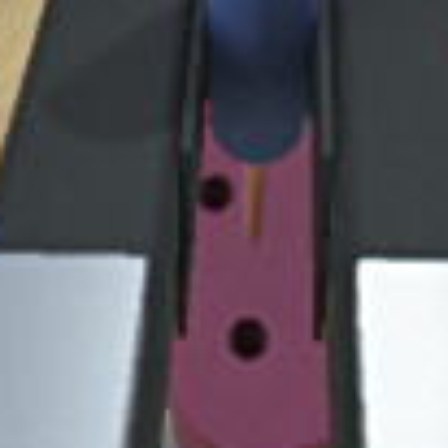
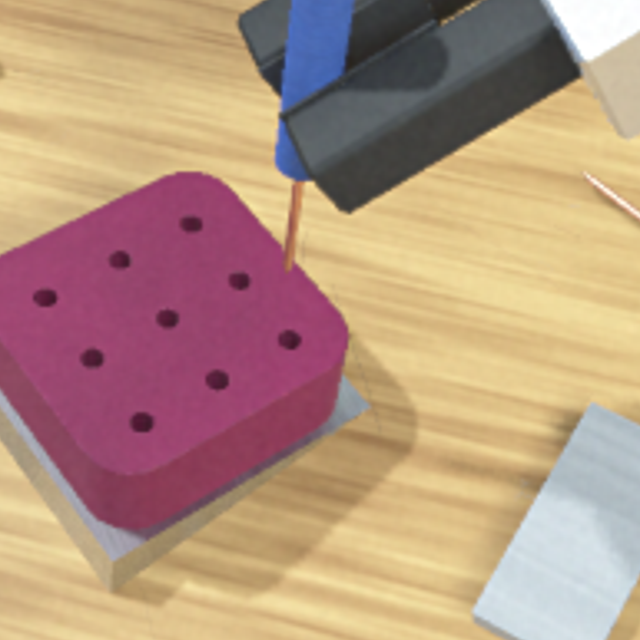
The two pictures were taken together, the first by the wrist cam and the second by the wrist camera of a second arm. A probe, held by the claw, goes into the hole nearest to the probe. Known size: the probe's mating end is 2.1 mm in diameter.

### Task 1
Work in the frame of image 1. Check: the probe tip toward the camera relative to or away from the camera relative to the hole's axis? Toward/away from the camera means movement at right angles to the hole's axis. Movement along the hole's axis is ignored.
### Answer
Away
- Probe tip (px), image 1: (253, 243)
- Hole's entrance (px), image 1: (248, 338)
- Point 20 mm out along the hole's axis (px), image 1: (250, 279)
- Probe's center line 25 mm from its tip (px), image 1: (256, 150)
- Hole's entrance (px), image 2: (289, 339)
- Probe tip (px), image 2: (286, 273)
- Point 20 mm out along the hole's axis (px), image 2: (298, 281)
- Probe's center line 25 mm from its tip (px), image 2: (297, 190)
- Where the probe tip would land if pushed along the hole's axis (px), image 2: (277, 341)
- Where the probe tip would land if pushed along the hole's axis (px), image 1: (250, 314)
